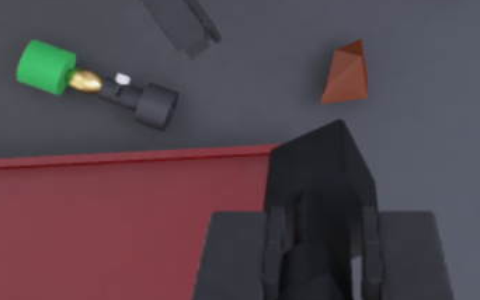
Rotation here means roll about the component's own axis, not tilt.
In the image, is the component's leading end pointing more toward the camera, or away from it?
away
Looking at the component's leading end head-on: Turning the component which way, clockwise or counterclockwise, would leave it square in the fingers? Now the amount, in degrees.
counterclockwise, 26 deg
